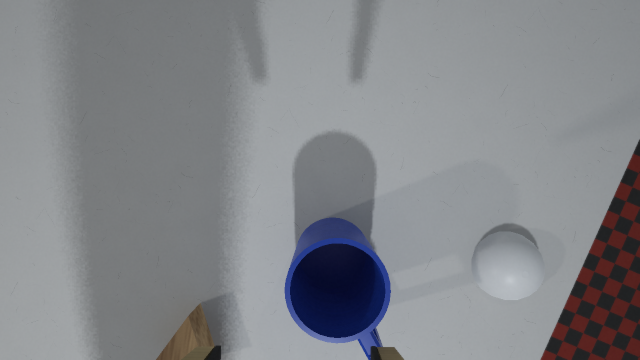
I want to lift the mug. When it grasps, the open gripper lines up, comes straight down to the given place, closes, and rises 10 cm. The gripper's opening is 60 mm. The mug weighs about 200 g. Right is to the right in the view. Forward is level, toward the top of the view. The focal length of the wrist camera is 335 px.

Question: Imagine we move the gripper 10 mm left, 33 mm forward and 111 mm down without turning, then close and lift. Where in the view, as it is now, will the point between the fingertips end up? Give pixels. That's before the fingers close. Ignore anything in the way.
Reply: [294, 225]

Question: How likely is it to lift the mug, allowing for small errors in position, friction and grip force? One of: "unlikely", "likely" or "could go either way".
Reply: unlikely
